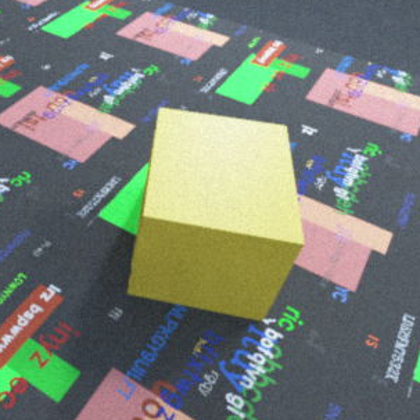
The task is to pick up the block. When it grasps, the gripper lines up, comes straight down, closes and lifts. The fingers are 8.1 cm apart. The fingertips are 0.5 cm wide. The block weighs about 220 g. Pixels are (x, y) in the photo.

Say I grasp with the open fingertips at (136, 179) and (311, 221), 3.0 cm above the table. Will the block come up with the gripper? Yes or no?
Yes
